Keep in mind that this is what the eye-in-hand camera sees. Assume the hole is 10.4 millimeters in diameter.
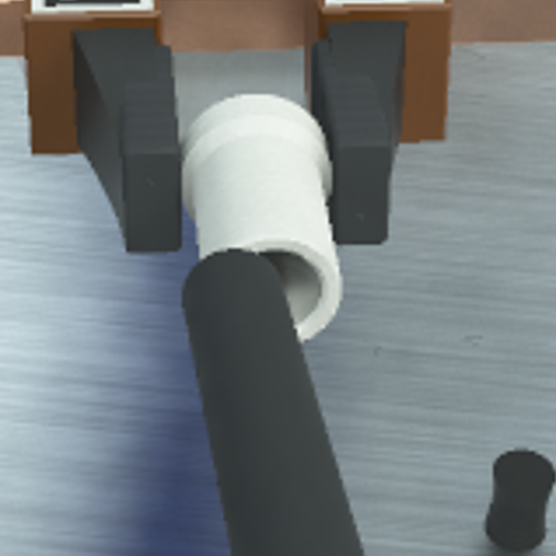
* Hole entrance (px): [272, 294]
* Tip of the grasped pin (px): [232, 294]
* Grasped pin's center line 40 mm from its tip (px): [287, 515]
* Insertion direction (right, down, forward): [-0.11, -0.49, 0.86]
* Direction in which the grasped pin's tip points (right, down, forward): [-0.16, -0.38, 0.91]
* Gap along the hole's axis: 11 mm
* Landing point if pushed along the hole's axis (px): [225, 236]
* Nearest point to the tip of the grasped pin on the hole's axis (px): [281, 354]
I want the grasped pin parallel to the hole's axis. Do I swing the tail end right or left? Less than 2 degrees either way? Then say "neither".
Left
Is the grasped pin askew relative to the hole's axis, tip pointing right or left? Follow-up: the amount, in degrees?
Left, 3 degrees
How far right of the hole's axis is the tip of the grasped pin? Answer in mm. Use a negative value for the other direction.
-4
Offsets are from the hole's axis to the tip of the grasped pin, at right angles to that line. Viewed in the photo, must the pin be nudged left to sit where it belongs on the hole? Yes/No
No
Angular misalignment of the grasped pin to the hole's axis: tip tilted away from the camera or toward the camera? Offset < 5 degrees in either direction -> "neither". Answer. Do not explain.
Away
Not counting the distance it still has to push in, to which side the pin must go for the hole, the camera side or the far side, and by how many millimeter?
To the far side, 8 mm.
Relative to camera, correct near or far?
Far
